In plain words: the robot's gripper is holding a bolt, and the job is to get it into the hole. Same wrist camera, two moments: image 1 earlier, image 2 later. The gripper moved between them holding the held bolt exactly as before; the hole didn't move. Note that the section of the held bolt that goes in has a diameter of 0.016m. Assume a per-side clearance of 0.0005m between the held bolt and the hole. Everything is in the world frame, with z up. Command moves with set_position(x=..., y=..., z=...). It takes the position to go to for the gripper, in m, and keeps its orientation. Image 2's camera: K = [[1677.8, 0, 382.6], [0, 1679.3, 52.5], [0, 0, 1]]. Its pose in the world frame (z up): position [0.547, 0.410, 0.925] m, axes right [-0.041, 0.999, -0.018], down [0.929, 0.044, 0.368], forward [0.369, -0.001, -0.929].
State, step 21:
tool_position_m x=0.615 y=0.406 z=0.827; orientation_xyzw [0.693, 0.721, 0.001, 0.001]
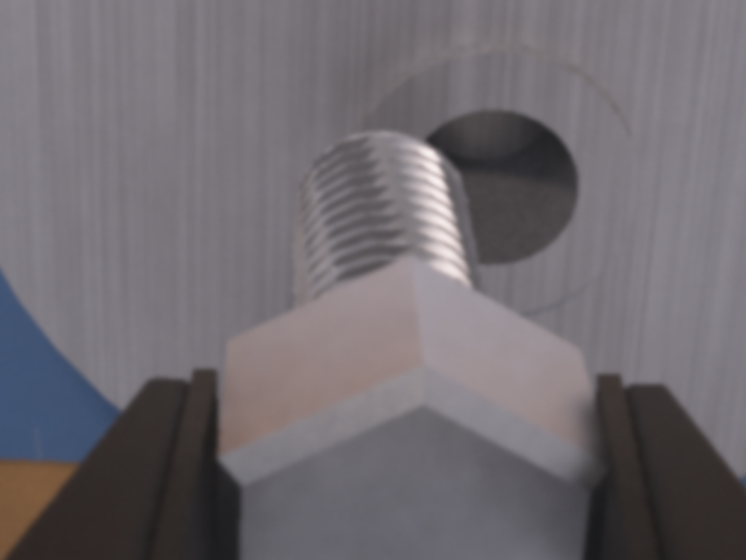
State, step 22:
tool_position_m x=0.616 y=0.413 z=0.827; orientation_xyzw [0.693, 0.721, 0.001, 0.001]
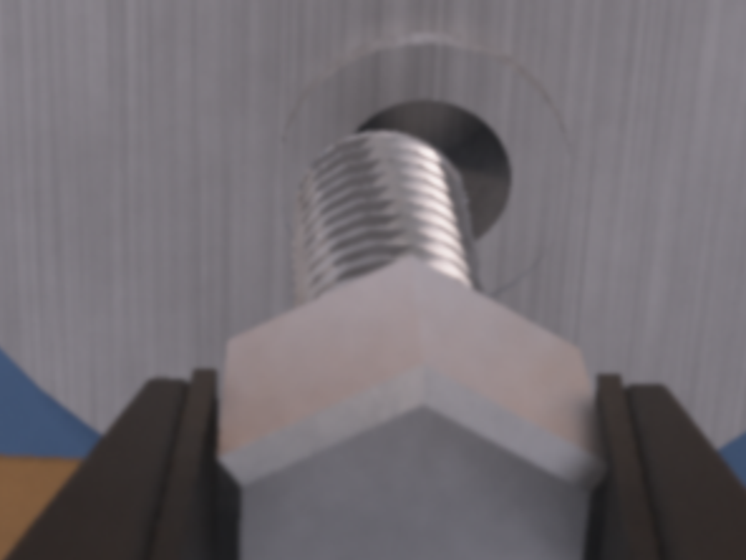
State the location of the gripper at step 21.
x=0.615 y=0.406 z=0.827
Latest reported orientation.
[0.693, 0.721, 0.001, 0.001]
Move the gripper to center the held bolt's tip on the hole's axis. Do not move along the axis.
set_position(x=0.618, y=0.417, z=0.827)
